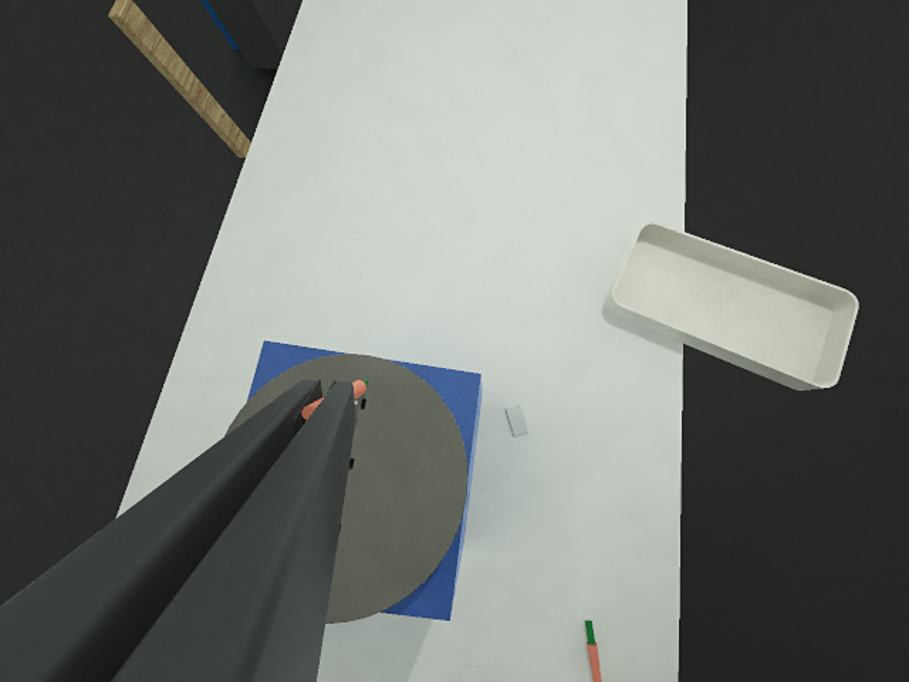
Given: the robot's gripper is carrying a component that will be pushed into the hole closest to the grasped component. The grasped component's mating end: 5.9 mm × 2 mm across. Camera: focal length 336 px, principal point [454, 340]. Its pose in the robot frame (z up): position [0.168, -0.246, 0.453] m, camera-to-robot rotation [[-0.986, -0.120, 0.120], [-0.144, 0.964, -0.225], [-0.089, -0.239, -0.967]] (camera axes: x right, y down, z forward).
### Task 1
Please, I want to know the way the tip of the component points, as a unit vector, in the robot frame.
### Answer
[0.17, -0.19, -0.97]
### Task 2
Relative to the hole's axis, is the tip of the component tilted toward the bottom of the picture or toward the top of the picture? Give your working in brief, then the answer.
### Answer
Tip at [365, 385]
50 mm back along its center line: [338, 398]
If it were straight, that would be at [342, 373]
The difference has a component of 24.0 px toward the bottom of the picture
At about 2.53 px/mm, that's 24.0 / 2.53 = 9.5 mm
Its tail end leans asin(9.5 / 50) = 11° that way, so its tip points toward the top of the picture
Final answer: Up
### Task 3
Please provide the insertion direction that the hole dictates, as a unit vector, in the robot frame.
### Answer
[0.17, 0.00, -0.99]
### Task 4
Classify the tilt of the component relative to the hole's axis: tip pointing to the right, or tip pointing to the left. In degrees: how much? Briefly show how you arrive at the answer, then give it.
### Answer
Tip at [365, 385]
50 mm back along its center line: [338, 398]
If it were straight, that would be at [342, 373]
The difference has a component of 3.0 px to the left
At about 2.57 px/mm, that's 3.0 / 2.57 = 1.2 mm
Its tail end leans asin(1.2 / 50) = 1° that way, so its tip points to the right
Final answer: 1° right
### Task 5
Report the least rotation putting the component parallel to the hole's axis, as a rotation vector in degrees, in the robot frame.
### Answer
[11, 0, 2]
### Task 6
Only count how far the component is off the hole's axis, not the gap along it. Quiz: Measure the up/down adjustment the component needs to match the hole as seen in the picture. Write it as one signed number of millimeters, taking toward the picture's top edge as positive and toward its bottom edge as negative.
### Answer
-10.0 mm
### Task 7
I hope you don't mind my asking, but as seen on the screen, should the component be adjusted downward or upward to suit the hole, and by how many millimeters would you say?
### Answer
Downward, 10.0 mm
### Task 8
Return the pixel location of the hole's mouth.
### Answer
[363, 403]
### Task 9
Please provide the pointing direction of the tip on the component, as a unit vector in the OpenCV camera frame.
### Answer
[-0.05, 0.03, 1.00]
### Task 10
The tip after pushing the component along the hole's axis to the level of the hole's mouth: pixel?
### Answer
[367, 385]
